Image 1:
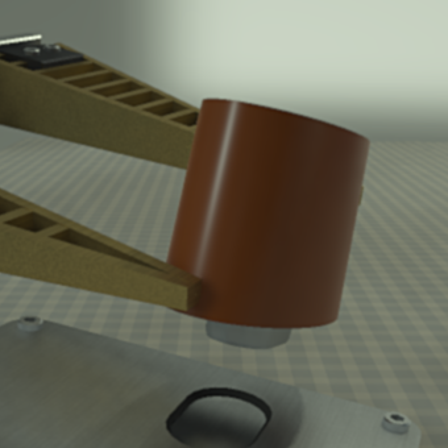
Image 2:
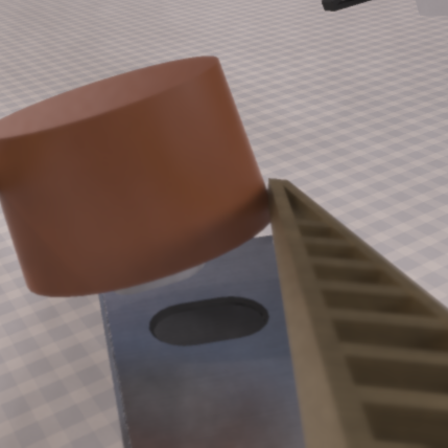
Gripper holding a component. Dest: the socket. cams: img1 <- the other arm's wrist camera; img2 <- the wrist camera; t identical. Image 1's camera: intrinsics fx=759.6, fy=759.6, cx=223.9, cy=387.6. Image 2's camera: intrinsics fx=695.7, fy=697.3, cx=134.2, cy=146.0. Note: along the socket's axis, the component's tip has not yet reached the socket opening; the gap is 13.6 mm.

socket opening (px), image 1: (220, 417)
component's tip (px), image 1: (247, 337)
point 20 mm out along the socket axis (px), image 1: (233, 323)
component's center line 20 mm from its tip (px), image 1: (267, 238)
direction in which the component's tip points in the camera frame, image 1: [-0.19, 0.95, 0.26]
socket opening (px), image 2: (208, 319)
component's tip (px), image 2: (157, 271)
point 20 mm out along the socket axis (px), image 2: (201, 238)
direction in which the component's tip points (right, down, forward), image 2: [0.30, 0.90, 0.30]
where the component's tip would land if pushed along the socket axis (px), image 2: (163, 326)
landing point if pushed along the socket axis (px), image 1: (238, 397)
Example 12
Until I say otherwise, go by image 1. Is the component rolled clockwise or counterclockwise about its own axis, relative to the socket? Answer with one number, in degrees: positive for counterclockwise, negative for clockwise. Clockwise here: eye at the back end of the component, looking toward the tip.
-7
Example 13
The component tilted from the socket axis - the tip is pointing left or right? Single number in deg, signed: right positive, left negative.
-3
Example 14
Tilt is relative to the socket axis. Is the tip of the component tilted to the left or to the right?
The tip is tilted to the left.
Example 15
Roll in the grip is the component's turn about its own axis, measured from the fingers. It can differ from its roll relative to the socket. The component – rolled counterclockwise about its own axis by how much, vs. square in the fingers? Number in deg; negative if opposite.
8
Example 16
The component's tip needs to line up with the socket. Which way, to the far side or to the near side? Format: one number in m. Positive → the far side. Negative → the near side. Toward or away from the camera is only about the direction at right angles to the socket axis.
-0.0099
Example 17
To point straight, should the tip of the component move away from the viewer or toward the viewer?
away
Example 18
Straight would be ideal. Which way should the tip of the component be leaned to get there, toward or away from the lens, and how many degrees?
Away from the lens, 11°
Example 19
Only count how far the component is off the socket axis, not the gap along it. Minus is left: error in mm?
3.0 mm
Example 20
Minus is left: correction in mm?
-3.0 mm
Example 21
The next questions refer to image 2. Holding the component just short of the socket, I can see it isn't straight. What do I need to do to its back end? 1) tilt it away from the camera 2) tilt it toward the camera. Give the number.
1
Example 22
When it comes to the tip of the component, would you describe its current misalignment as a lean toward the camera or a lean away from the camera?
Away
